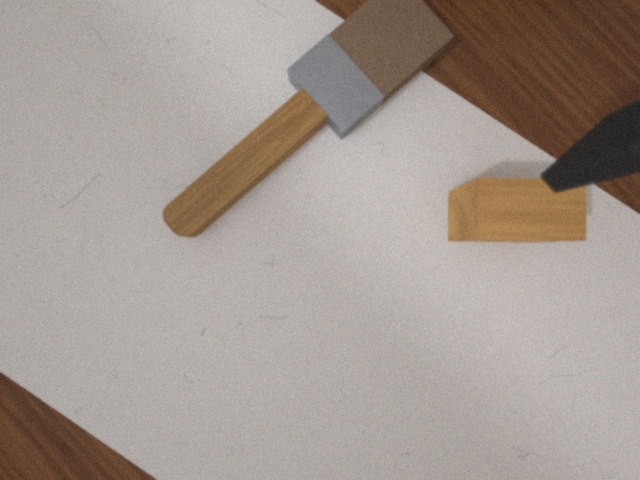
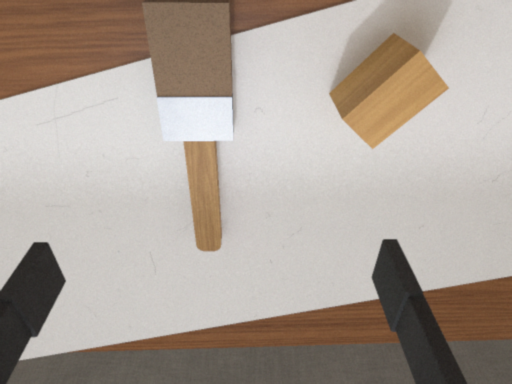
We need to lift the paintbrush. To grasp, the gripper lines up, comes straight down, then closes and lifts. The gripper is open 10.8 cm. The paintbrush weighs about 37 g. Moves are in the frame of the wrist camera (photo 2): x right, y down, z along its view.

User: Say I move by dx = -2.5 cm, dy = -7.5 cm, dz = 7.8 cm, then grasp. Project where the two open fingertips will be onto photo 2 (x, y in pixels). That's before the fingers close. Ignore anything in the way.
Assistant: (90, 99) and (284, 98)

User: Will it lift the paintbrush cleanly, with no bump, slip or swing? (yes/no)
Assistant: yes
